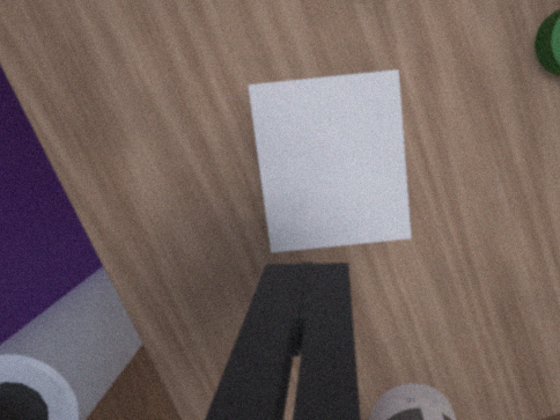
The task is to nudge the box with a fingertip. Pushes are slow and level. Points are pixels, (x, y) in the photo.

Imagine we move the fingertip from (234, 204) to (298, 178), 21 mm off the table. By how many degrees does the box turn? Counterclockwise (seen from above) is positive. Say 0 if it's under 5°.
0
